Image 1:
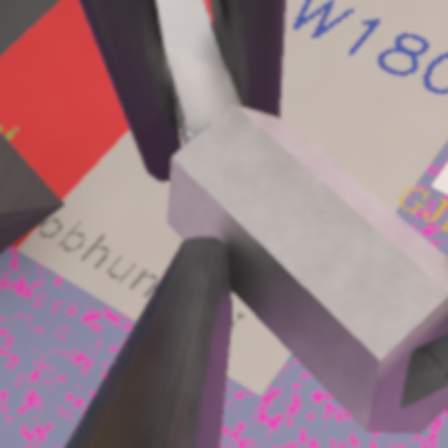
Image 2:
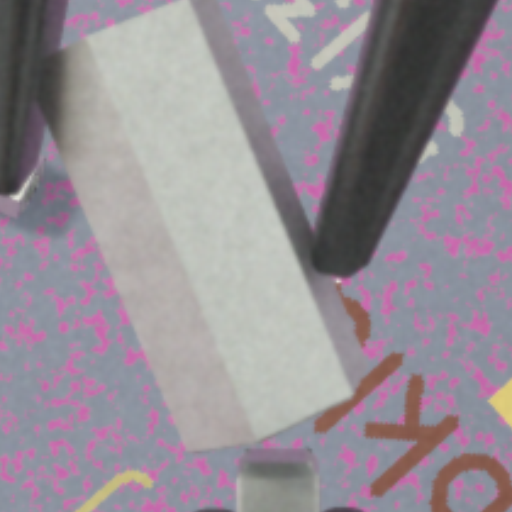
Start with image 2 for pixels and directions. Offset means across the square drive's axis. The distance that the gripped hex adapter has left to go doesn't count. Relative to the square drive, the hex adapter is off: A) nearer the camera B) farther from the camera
A
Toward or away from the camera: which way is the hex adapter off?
Toward the camera
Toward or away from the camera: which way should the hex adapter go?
Away from the camera
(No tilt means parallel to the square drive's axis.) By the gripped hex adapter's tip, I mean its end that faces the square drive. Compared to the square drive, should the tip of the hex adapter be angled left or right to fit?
Left.
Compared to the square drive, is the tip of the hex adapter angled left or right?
Right.
